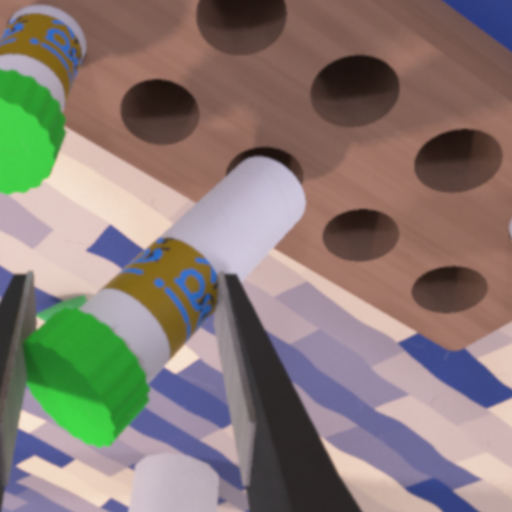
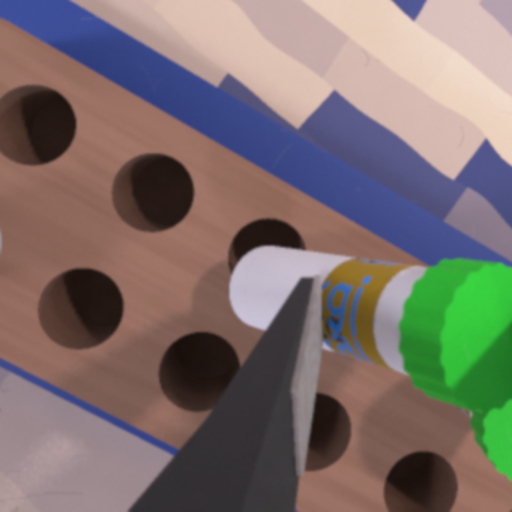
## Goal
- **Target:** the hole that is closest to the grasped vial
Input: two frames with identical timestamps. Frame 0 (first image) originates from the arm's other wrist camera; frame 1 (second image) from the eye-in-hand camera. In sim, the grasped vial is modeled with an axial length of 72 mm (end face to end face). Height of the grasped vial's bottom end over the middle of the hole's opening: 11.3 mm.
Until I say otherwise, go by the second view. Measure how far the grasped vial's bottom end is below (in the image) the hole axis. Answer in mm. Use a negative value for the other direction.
5.6

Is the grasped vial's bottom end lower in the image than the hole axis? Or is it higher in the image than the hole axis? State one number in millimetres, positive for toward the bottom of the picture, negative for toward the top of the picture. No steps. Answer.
5.6

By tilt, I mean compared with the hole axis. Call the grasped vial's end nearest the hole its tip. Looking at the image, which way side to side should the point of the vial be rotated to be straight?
Right

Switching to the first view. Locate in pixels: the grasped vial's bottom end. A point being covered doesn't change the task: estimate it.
(271, 189)

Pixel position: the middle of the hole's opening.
(264, 177)

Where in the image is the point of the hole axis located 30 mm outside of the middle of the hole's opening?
(263, 262)

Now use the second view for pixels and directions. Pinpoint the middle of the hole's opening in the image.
(267, 257)

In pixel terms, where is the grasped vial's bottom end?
(263, 286)

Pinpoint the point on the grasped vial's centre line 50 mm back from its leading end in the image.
(402, 316)

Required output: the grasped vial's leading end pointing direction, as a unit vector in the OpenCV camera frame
[-0.65, 0.03, 0.76]

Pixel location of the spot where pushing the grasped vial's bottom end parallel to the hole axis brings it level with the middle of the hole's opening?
(264, 279)

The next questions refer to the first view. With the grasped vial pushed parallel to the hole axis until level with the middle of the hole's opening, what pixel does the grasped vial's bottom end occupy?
(271, 160)
